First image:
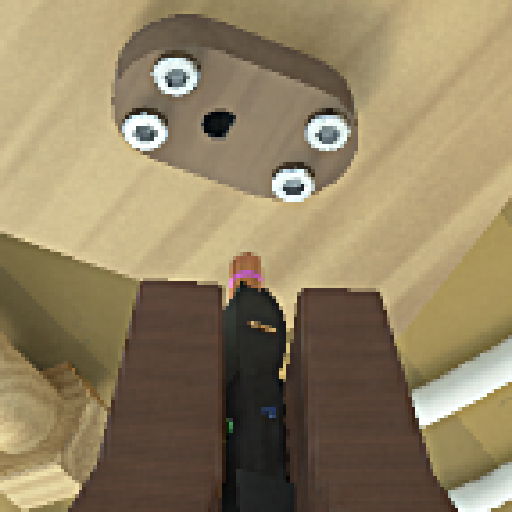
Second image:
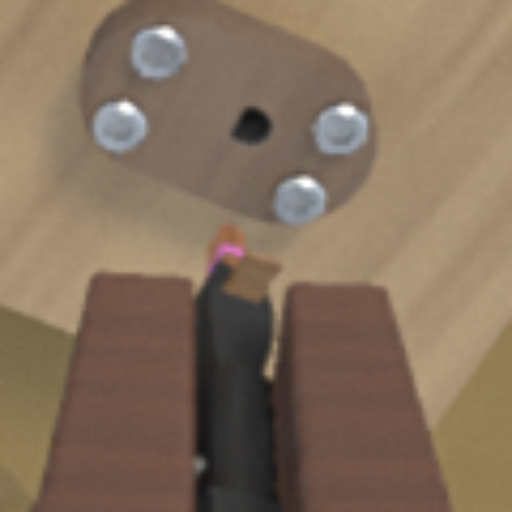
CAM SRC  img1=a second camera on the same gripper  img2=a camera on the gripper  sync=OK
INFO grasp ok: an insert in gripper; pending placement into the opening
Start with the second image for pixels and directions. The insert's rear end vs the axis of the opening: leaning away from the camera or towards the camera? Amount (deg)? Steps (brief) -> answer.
If it were straight, the insert would be seen about 33° from end-on
It's seen about 38° from end-on
Its rear end leans 38 - 33 = 5° away from the camera, so its leading end points towards the camera
Final answer: 5 degrees away
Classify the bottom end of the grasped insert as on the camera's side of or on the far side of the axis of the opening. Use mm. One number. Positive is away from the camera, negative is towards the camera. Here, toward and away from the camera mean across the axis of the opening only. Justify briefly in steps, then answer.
The second image: leading end at [224, 240], opening at [249, 126]
The first image: leading end at [246, 265], opening at [219, 124]
Let g be the gap along the axis, d the offset away from the second image's camera, and s the offset to the right in the second image
s ≈ -2.6 mm
In the second image it looks 9.6 mm out along the axis: 0.48 g + 0.88 d + 0.02 s = 9.6
In the first image it looks 15.0 mm out along the axis: 0.62 g - 0.78 d + 0.03 s = 15.0
Solving: g = 22.6 mm, d = -1.4 mm
Final answer: -1.4
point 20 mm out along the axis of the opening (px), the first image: [221, 240]
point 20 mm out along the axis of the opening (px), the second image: [255, 235]
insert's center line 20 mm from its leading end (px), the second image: [229, 403]
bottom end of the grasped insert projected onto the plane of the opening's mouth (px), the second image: [222, 116]
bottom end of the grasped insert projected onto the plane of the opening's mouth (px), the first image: [242, 132]
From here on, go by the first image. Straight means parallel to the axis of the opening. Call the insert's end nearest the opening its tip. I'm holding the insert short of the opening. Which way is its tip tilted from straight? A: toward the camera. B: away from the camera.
B
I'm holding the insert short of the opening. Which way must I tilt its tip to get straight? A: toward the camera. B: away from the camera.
A
